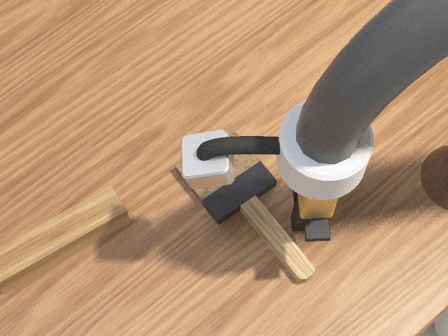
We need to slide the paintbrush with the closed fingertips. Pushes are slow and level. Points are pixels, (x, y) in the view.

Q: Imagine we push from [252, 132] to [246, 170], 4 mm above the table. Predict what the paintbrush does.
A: It slides, and turns counterclockwise by about 15° (seen from above).
